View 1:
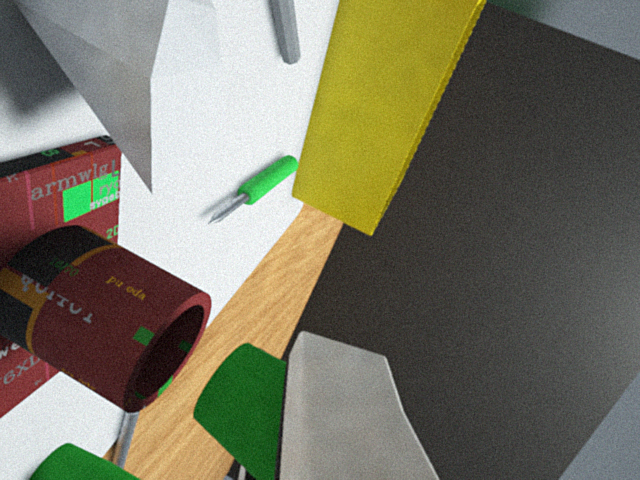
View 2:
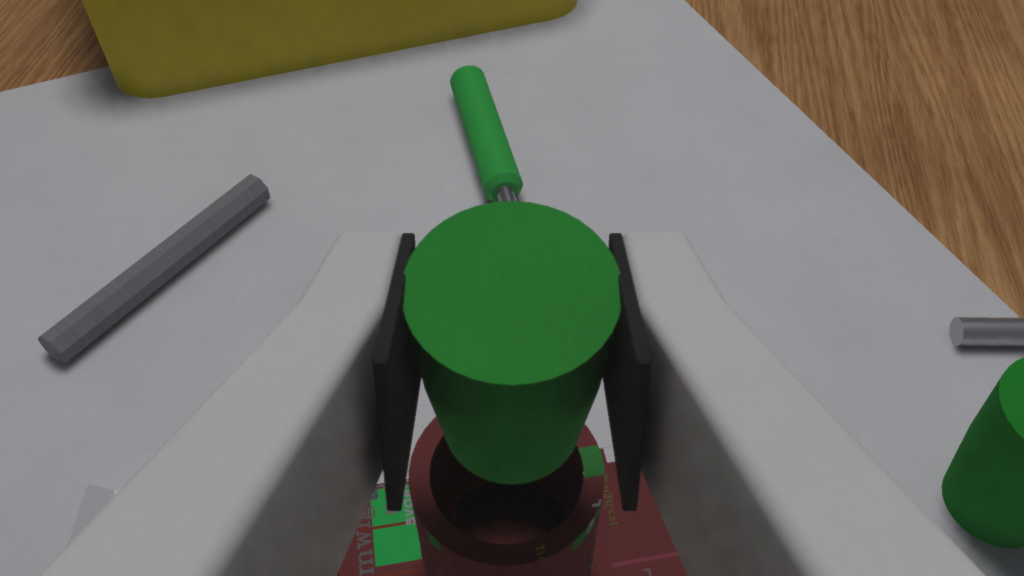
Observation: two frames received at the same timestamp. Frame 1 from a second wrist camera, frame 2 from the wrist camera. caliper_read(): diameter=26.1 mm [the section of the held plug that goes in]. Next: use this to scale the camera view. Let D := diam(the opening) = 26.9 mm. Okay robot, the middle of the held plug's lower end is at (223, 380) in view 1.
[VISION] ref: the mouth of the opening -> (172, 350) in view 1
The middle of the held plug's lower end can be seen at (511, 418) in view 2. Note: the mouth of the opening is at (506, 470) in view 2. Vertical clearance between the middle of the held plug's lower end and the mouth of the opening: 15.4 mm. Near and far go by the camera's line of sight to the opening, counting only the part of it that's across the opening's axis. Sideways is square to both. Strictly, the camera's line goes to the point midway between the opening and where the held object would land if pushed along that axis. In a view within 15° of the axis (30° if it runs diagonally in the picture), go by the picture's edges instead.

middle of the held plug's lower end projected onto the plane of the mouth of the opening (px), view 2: (512, 465)
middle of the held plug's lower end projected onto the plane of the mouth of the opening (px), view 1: (174, 351)
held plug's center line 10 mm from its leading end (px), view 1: (254, 402)
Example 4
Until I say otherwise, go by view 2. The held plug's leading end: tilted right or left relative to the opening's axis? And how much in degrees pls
0.1° left
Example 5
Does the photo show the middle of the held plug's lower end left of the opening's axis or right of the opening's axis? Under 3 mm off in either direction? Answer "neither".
neither
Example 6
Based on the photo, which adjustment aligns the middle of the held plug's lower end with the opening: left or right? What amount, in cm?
0.10 cm left
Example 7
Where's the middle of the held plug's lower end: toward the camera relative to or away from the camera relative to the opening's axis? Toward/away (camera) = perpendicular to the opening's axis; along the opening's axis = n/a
away
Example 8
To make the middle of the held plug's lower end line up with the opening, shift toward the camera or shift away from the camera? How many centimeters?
0.10 cm toward
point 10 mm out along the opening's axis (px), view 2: (506, 441)
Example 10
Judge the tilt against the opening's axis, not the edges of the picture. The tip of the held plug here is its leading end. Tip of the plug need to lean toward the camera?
Yes
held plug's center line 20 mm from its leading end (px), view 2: (511, 357)
